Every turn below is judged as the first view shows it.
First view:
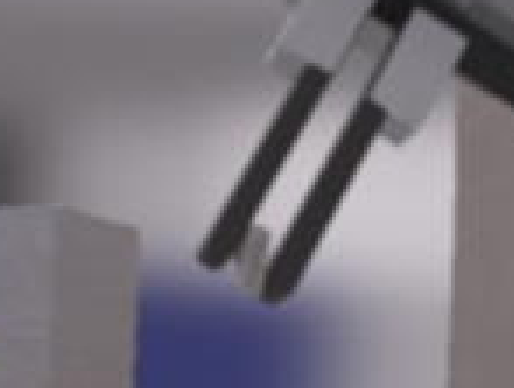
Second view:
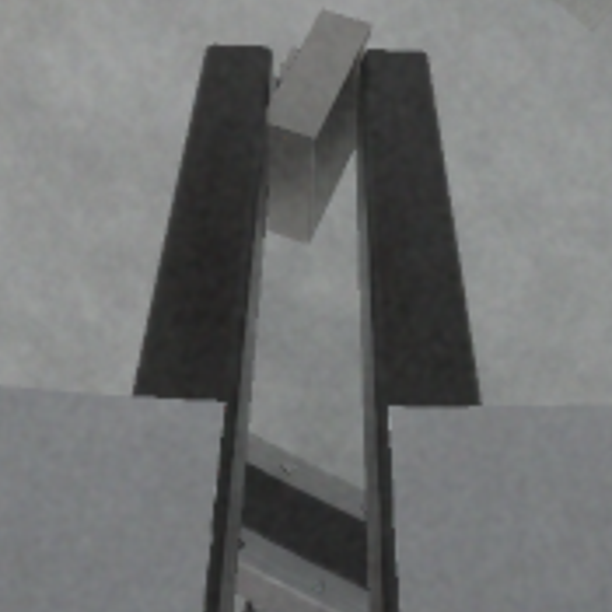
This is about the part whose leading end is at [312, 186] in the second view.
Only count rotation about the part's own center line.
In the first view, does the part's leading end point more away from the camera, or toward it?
toward
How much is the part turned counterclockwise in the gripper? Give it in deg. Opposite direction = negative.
20
